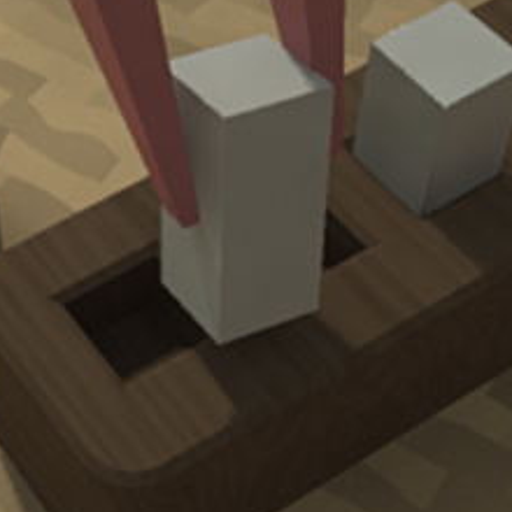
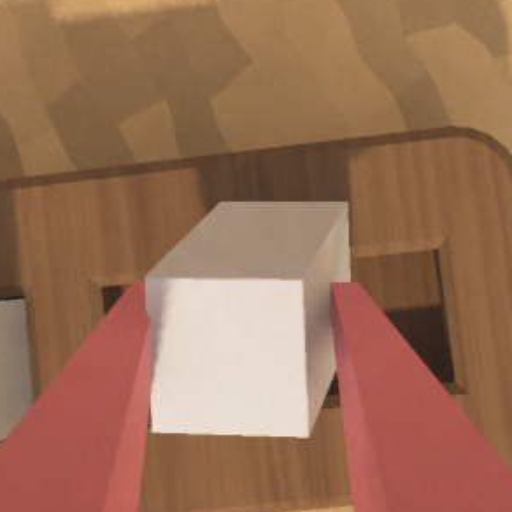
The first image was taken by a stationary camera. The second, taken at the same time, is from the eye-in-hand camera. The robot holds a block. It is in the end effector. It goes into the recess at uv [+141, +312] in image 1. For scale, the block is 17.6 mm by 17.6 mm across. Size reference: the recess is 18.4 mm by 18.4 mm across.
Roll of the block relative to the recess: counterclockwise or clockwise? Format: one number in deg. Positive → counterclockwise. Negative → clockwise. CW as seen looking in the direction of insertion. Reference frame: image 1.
-6
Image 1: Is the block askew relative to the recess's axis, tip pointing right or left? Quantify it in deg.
right, 2°
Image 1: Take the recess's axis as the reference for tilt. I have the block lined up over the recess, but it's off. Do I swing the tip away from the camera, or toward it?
Away from the camera.
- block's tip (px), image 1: (238, 295)
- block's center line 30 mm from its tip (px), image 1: (244, 132)
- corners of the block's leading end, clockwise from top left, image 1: (161, 282), (256, 250), (318, 309), (218, 345)
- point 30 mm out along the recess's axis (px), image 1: (142, 190)
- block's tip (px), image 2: (286, 264)
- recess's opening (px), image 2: (380, 322)
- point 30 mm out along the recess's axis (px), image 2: (383, 334)
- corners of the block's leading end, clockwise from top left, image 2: (220, 201), (347, 201), (352, 328), (225, 326)
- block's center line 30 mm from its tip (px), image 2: (243, 330)
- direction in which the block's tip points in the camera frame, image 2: [0.19, -0.10, 0.98]
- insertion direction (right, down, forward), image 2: [0.08, 0.15, 0.99]
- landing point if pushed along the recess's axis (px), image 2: (288, 264)
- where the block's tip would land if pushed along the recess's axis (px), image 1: (236, 318)
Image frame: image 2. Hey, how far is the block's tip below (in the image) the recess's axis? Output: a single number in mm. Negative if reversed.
-8.0
